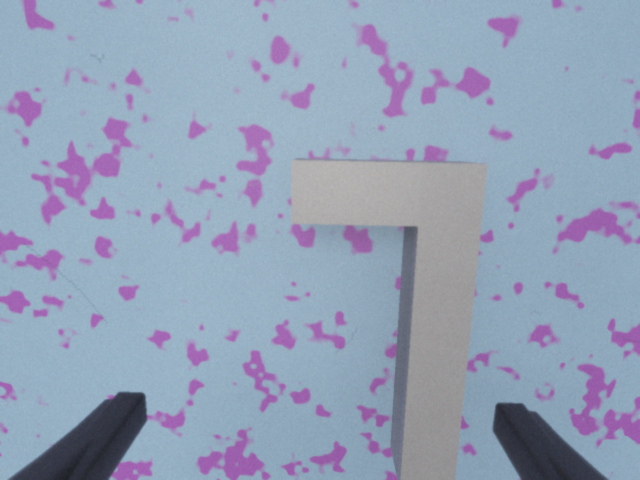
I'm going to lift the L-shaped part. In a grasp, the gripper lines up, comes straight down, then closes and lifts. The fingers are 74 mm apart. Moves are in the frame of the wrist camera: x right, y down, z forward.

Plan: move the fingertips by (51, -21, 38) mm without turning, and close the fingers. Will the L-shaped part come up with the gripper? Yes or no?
Yes
